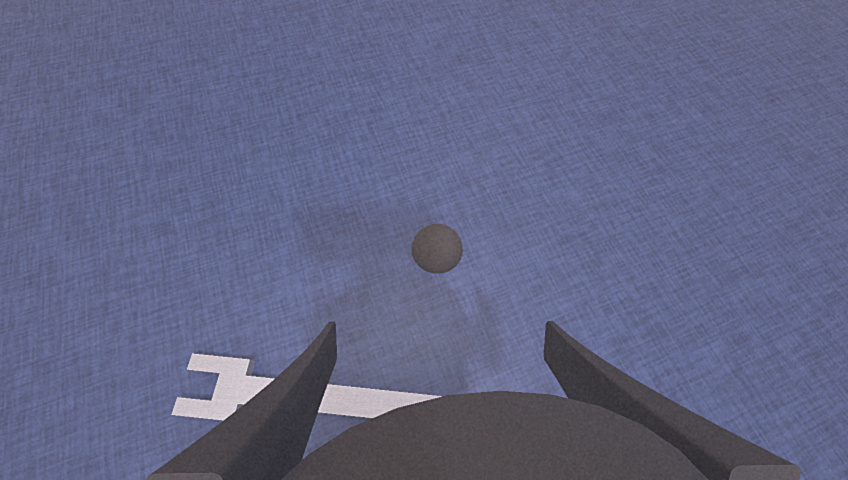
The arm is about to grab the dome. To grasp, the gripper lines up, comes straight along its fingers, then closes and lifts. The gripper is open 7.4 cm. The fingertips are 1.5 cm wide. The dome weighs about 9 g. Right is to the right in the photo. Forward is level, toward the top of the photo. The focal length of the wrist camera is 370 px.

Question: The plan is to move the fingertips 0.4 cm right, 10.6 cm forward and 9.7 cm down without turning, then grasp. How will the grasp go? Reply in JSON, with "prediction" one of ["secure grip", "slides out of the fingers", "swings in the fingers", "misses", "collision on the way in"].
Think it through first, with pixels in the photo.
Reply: Open fingertips: (383, 208) and (486, 209)
Their height above the table: 2.5 cm
Way in: clear.
Between the pads: nothing. They close 0.7 cm to the side of it.
Answer: {"prediction": "misses"}

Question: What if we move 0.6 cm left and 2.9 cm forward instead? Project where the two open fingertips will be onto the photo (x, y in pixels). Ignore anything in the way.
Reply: (328, 263) and (519, 263)

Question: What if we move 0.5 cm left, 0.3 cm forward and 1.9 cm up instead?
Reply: (309, 321) and (546, 320)

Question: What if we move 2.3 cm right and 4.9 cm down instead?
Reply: (403, 356) and (558, 356)

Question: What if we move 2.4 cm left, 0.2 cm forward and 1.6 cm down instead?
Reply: (283, 340) and (471, 339)
